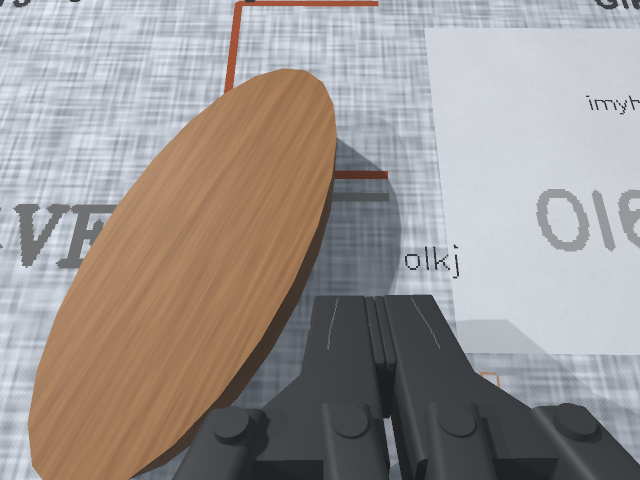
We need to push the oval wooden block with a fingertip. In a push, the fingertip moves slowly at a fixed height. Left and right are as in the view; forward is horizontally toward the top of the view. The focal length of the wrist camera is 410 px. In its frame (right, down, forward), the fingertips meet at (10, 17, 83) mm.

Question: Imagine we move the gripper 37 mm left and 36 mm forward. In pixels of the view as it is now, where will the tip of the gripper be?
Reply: (206, 167)

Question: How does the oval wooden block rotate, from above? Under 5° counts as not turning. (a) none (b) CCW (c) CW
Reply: b

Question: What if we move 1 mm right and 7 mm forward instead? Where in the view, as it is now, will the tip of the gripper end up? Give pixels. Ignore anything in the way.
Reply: (375, 290)

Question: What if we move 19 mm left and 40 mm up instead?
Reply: (242, 261)

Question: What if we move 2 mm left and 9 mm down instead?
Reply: (358, 330)
